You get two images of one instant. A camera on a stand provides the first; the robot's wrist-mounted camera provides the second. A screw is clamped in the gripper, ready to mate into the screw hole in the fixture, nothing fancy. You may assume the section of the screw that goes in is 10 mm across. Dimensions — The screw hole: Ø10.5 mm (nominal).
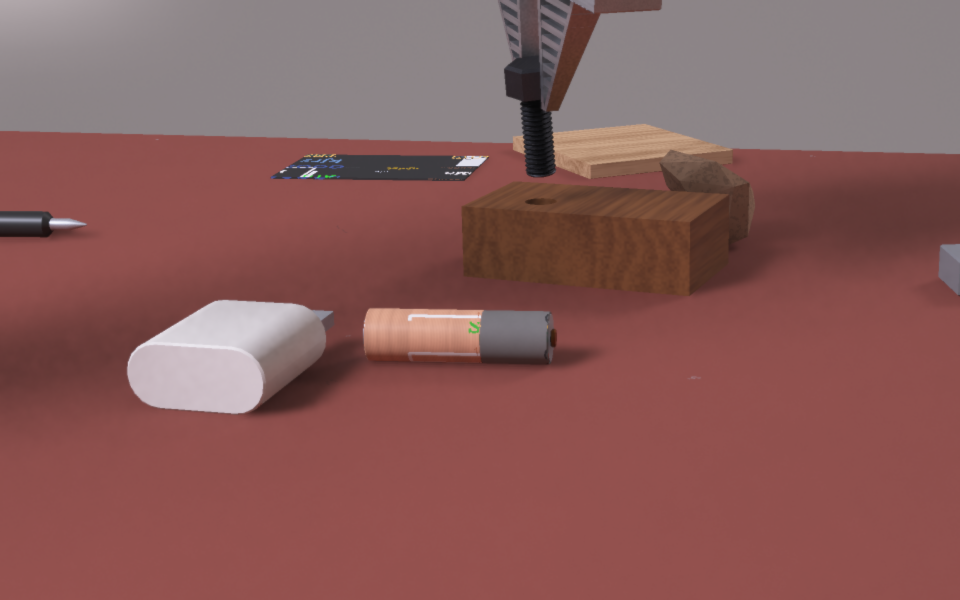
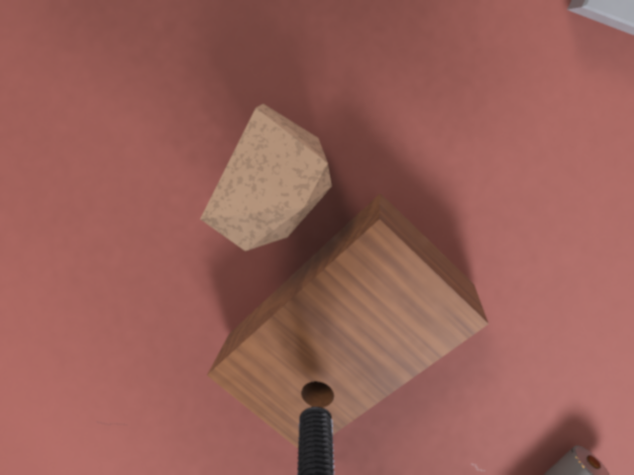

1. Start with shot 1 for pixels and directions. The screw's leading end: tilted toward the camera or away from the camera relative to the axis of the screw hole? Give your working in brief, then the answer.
If it were straight, the screw would be seen about 79° from end-on
It's seen about 70° from end-on
Its tail end leans 79 - 70 = 9° toward the camera, so its leading end points away from the camera
Final answer: away
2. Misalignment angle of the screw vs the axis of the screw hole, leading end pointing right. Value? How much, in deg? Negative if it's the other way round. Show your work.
Leading end at [541, 172]
30 mm back along its center line: [533, 83]
If it were straight, that would be at [539, 79]
The difference has a component of 5.9 px left
At about 3.16 px/mm, that's 5.9 / 3.16 = 1.9 mm
Its tail end leans asin(1.9 / 30) = 4° that way, so its leading end points right
Final answer: 4
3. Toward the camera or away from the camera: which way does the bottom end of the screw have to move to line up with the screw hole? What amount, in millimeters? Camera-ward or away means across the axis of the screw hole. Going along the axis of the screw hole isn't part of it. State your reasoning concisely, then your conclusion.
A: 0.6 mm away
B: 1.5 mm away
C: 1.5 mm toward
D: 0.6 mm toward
Shot 1: leading end at [541, 172], screw hole at [540, 201]
Shot 2: leading end at [315, 417], screw hole at [317, 394]
Let g be the gap along the axis, d the offset away from shot 1's camera, and s the offset to the right in shot 1
s ≈ 0.3 mm
In shot 1 it looks 9.3 mm out along the axis: 0.98 g + 0.21 d = 9.3
In shot 2 it looks 0.7 mm across the axis (right is positive): -0.98 d + 0.21 s = 0.7
Solving: g = 9.6 mm, d = -0.6 mm
Final answer: A
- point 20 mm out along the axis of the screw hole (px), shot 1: [539, 140]
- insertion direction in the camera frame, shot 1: [0.03, 0.96, 0.26]
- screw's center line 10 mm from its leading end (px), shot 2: [315, 446]
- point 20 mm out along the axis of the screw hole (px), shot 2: [308, 444]
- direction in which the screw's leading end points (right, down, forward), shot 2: [0.00, -0.49, 0.87]
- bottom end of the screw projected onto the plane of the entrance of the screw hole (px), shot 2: [319, 394]
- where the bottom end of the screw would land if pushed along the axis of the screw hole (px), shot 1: [541, 201]
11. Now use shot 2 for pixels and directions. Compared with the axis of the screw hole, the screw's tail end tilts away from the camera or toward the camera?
away
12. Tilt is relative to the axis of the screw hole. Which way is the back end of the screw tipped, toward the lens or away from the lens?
Away from the lens
